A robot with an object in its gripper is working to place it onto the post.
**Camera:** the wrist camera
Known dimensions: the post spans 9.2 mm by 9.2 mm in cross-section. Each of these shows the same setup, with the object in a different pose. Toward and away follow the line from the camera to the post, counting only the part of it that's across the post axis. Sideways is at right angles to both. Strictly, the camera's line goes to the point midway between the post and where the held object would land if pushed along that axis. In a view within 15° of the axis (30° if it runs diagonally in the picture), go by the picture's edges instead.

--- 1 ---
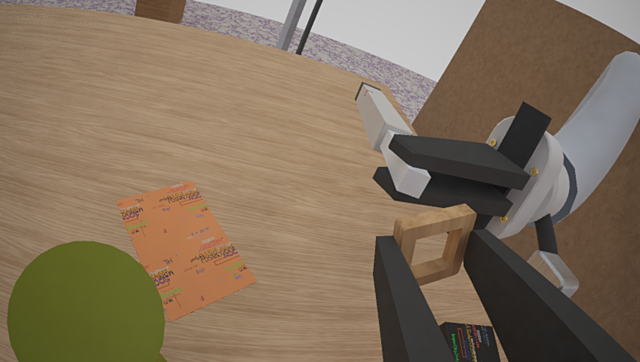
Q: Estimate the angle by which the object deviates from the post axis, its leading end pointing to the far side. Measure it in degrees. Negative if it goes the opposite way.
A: -8.4
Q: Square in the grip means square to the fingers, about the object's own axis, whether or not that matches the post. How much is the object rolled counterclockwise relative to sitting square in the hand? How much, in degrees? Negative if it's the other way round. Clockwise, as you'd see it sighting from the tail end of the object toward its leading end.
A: 0.0
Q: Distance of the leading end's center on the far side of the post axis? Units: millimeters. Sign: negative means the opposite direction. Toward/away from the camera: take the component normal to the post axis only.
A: 14.9

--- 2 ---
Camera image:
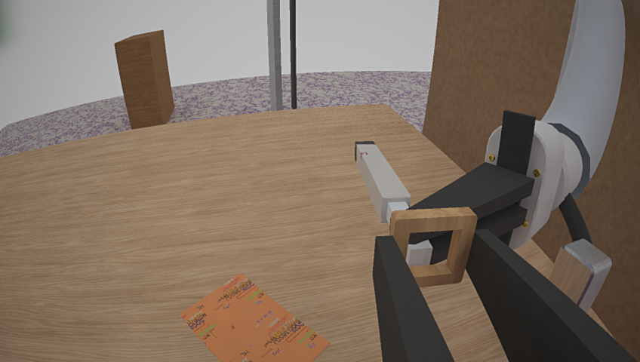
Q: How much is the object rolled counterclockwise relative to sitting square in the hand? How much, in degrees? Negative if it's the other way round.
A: 0.0
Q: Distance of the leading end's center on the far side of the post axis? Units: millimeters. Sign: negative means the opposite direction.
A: -13.6

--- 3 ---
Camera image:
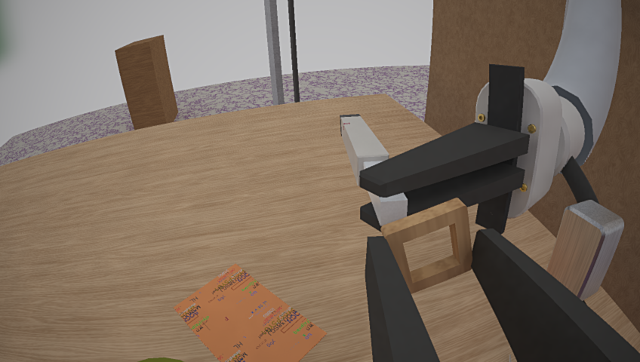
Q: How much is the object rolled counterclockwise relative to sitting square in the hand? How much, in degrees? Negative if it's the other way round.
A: 18.3
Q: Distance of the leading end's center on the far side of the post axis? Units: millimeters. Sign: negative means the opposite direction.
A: 13.3
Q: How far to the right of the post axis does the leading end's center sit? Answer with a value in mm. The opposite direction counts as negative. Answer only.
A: 5.2

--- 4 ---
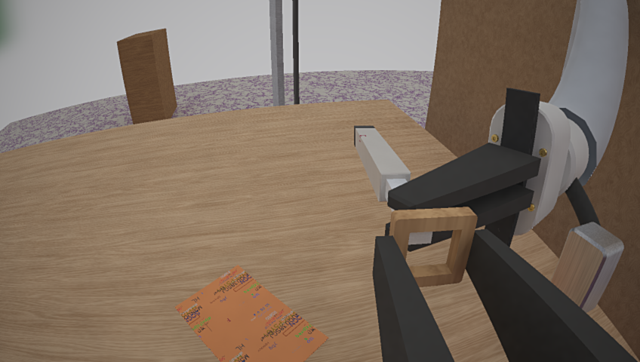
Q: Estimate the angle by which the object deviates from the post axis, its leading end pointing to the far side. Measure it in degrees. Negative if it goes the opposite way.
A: 0.0
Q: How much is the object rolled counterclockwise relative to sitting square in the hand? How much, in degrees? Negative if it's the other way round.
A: 0.0
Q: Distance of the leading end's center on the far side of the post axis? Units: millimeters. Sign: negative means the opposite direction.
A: 0.0
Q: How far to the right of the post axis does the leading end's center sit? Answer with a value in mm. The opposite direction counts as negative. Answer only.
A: 0.0

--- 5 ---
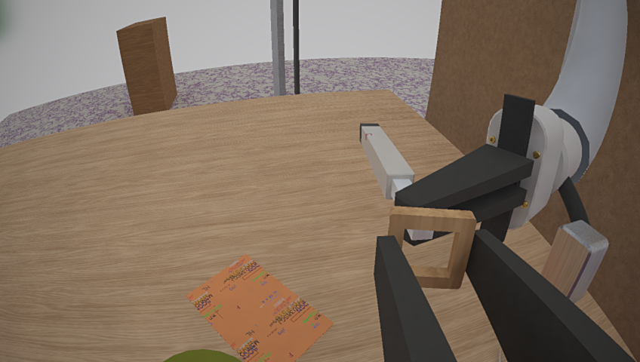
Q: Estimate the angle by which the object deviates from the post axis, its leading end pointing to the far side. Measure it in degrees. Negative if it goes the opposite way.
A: 10.3
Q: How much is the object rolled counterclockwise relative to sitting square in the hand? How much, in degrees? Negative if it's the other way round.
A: -0.5
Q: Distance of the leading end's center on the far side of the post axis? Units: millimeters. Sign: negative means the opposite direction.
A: -10.5
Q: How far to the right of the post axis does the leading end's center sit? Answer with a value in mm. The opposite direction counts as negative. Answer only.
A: -1.4
